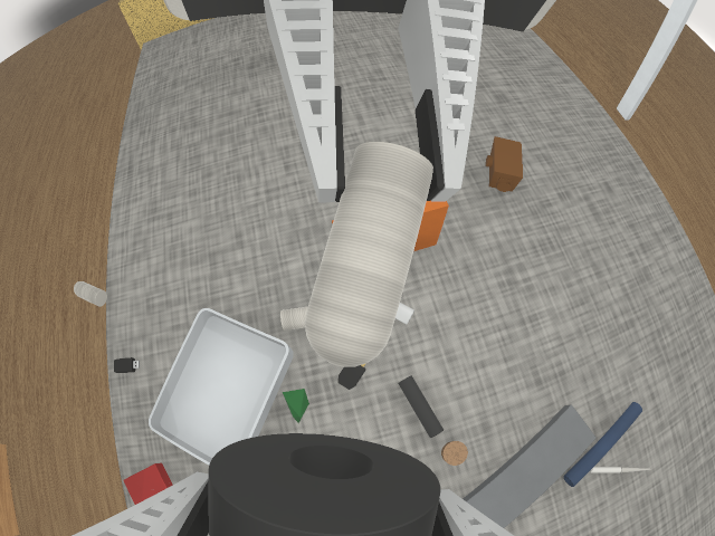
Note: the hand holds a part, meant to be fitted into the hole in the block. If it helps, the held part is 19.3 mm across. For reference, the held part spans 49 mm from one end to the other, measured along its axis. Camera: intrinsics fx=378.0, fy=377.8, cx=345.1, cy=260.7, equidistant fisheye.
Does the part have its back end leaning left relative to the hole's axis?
no

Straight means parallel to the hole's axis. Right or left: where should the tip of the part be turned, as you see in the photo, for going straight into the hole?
right

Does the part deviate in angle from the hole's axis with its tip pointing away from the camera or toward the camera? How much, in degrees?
toward, 0.1 degrees

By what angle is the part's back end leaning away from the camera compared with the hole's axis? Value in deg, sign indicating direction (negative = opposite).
0.1

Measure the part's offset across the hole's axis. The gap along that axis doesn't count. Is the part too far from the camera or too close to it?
Too close to the camera, by 6 mm.

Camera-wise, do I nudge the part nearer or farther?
farther

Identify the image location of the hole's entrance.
(331, 460)

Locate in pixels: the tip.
(336, 364)

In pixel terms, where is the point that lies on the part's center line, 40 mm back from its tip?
(384, 195)

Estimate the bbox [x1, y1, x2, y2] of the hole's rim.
[289, 445, 373, 479]

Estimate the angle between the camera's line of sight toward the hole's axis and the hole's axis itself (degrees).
66.4 degrees

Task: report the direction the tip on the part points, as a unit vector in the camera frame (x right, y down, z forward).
[-0.28, 0.95, -0.12]

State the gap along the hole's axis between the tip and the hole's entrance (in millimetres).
26 mm

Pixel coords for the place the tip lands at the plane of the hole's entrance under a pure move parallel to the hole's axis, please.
(325, 470)

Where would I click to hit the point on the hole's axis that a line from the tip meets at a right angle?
(341, 360)

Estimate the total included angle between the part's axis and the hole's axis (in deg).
10.5 degrees
